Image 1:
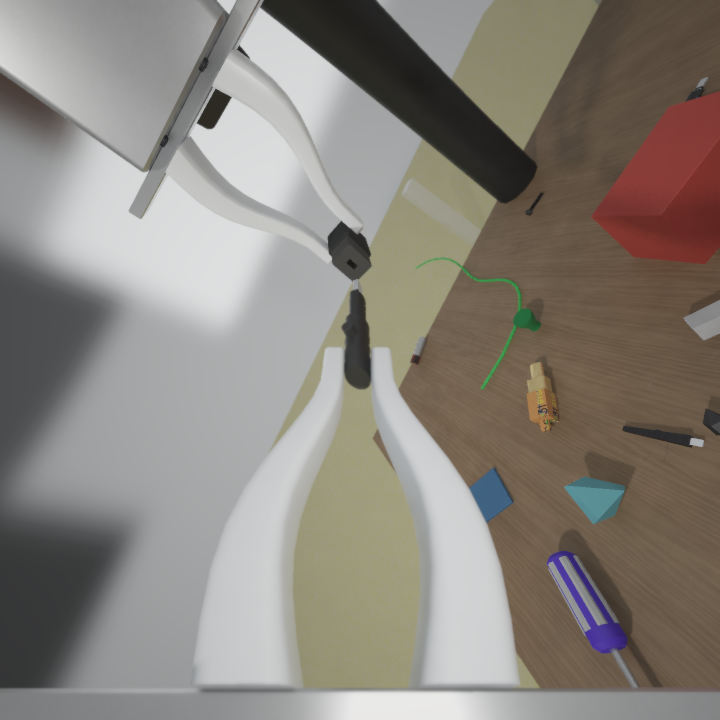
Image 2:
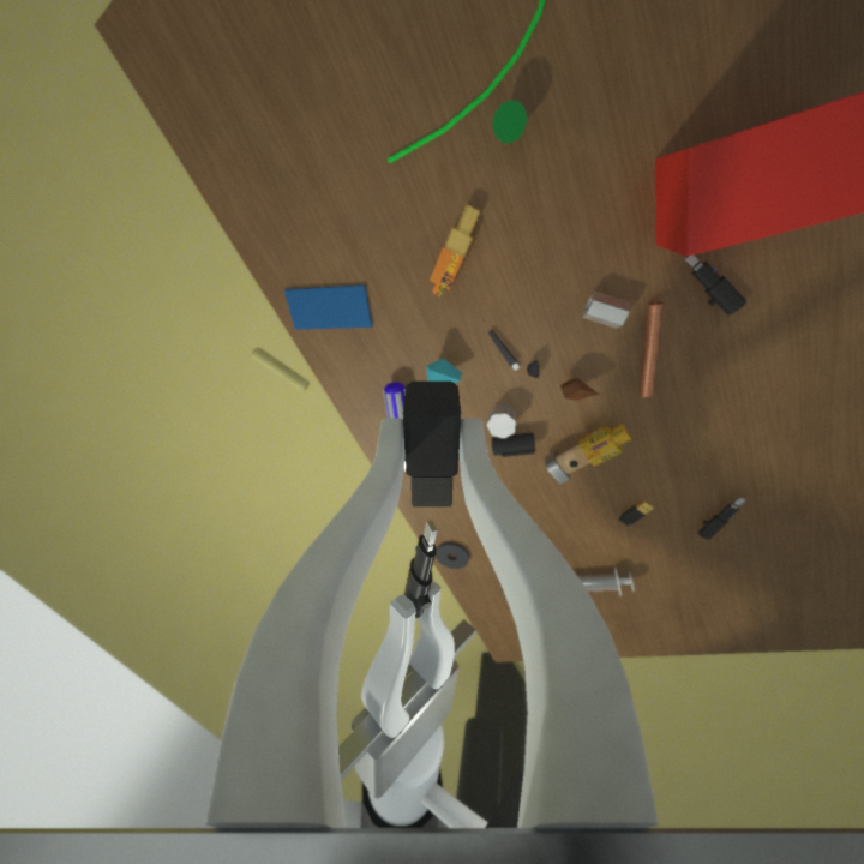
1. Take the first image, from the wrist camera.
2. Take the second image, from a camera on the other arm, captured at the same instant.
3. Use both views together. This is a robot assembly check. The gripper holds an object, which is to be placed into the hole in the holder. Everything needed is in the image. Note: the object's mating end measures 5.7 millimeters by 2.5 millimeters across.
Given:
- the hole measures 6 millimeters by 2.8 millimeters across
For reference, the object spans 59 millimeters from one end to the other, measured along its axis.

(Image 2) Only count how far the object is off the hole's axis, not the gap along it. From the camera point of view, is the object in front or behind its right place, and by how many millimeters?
Behind, 1.2 mm
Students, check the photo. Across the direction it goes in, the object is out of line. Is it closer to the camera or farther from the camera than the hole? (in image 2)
Farther
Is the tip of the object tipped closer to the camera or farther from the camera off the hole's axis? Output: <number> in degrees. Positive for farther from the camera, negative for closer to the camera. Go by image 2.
-1
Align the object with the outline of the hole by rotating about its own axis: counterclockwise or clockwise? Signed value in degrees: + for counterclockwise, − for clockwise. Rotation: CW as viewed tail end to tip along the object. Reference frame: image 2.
24
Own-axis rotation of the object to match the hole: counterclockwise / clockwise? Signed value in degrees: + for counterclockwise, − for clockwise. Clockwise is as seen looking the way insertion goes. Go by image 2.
24
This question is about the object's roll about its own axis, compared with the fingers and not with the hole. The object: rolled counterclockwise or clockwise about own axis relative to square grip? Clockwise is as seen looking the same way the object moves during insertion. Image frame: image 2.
counterclockwise
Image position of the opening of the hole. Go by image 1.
(352, 264)
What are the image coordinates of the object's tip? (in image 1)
(357, 284)
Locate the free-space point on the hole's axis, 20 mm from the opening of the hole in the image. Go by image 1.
(355, 281)
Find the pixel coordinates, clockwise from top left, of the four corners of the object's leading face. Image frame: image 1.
(353, 280), (357, 278), (362, 287), (357, 289)
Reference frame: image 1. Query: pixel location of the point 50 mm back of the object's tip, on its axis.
(357, 359)
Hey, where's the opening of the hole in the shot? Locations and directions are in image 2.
(432, 489)
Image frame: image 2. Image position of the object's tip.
(431, 525)
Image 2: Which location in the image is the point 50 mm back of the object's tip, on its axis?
(415, 593)
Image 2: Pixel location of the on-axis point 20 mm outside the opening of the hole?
(432, 526)
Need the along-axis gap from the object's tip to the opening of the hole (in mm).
21.0 mm
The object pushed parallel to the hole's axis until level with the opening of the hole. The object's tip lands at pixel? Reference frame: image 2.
(431, 487)
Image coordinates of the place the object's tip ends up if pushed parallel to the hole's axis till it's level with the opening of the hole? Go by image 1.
(353, 266)
